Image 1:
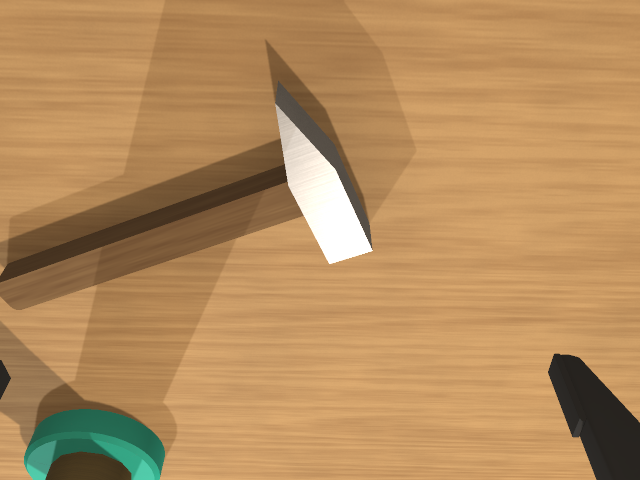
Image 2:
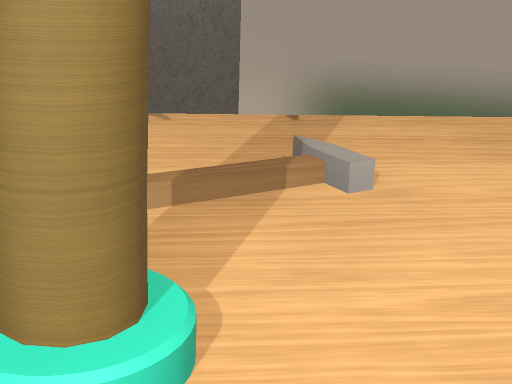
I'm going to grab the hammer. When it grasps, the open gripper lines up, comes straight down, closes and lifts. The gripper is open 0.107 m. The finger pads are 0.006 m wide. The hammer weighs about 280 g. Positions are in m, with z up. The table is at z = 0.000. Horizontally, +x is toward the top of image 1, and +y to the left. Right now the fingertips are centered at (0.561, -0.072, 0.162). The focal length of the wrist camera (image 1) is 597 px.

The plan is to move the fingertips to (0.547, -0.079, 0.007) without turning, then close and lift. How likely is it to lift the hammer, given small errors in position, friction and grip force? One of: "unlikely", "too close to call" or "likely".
too close to call
